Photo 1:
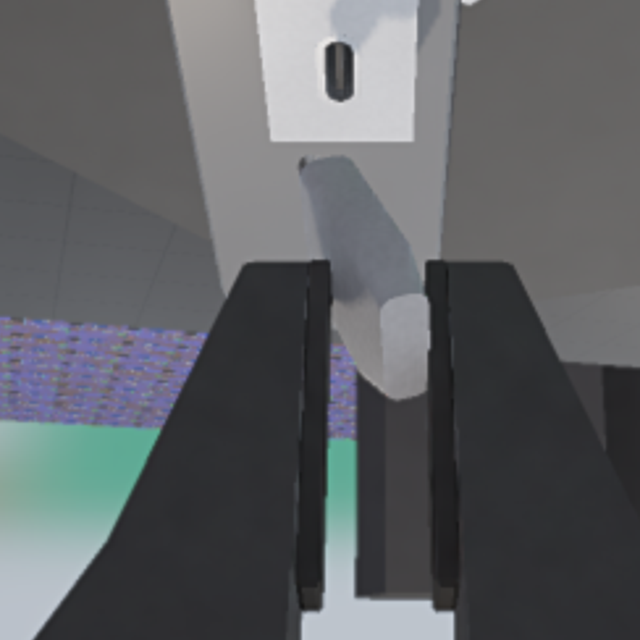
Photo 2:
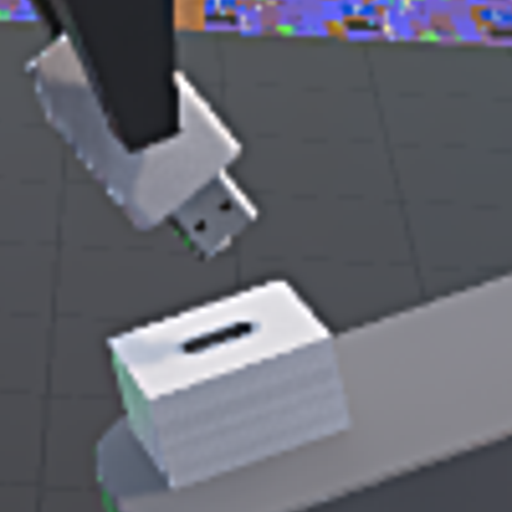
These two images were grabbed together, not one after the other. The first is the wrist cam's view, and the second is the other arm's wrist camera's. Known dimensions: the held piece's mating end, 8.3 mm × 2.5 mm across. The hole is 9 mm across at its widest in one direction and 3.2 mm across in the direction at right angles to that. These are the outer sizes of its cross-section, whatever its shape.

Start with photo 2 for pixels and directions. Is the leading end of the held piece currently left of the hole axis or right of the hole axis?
right
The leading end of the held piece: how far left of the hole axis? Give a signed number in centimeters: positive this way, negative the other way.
-0.4
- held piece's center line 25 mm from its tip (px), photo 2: (90, 68)
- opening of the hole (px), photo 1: (339, 72)
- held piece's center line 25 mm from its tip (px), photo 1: (388, 318)
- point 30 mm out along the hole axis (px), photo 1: (333, 304)
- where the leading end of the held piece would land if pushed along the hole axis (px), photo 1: (315, 96)
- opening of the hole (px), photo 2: (217, 338)
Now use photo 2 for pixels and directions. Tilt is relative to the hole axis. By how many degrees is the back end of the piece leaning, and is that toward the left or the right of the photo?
25°, toward the left.
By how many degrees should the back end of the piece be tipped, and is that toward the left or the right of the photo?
25°, toward the right.
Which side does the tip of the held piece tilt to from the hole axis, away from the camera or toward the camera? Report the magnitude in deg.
toward, 14 deg
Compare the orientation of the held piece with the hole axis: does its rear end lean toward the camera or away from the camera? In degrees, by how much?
away, 14 deg
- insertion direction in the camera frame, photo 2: [0.26, 0.89, 0.38]
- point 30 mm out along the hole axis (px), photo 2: (159, 108)
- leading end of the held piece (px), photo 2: (229, 238)
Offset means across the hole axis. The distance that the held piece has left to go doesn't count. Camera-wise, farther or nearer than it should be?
Nearer
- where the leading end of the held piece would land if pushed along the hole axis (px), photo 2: (253, 337)
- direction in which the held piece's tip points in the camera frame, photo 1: [-0.31, -0.54, 0.78]
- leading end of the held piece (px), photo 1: (311, 189)
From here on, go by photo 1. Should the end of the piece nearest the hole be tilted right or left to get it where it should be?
right
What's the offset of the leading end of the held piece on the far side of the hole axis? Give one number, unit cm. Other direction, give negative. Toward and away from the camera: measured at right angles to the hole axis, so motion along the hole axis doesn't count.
+0.4
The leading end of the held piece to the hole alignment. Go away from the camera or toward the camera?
toward
